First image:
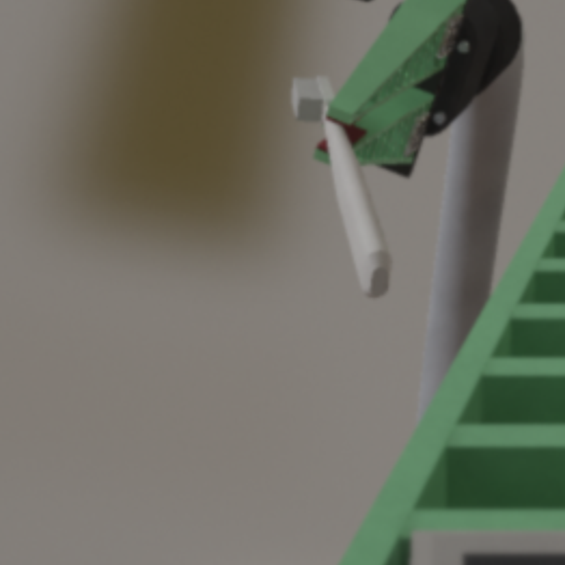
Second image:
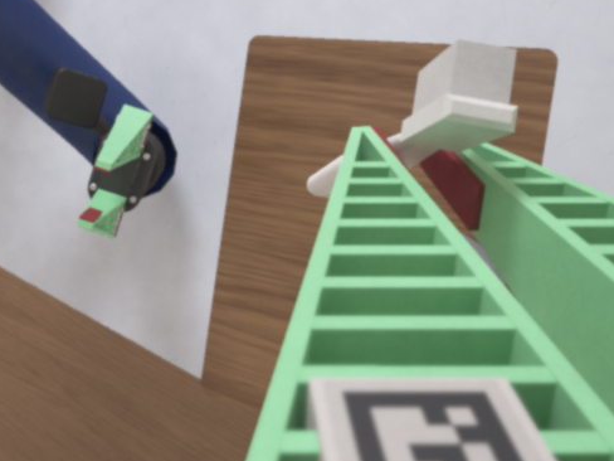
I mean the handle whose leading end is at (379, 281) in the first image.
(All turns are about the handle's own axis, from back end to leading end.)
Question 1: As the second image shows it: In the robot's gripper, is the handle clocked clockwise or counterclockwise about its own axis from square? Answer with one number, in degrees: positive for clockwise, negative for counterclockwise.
10

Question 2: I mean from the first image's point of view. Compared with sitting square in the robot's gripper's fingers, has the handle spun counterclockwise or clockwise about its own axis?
Counterclockwise
